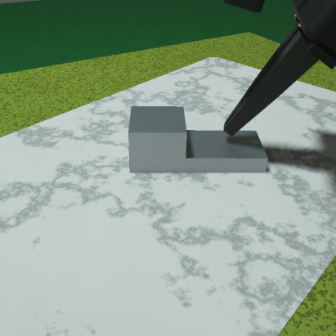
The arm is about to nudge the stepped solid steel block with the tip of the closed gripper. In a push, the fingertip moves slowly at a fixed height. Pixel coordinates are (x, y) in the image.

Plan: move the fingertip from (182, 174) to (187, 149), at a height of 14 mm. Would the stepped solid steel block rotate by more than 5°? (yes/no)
yes
